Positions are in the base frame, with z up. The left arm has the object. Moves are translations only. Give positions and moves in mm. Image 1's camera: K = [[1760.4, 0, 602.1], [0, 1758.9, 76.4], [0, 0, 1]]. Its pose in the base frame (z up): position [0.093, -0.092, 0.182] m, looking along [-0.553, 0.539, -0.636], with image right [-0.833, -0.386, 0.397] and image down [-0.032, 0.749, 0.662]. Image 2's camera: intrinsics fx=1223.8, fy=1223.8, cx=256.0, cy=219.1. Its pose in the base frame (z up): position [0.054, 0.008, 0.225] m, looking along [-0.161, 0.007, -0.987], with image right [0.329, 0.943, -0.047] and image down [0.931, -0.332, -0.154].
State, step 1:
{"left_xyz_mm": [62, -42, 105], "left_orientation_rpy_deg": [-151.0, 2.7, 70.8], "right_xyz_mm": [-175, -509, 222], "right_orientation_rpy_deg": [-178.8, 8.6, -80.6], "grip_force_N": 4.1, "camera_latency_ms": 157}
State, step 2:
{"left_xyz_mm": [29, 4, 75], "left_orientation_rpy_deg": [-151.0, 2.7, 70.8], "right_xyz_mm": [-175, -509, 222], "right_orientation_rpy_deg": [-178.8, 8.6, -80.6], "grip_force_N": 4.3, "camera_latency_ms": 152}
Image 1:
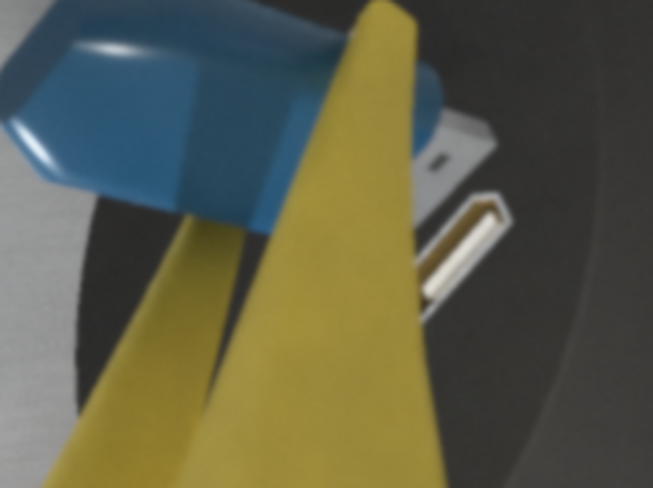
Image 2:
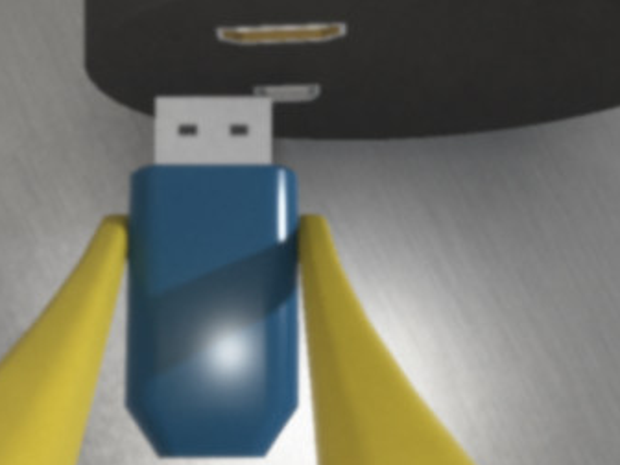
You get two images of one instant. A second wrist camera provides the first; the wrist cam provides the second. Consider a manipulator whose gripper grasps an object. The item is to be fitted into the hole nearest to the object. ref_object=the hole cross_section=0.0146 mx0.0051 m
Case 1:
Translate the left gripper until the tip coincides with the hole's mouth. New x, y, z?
[24, 15, 75]
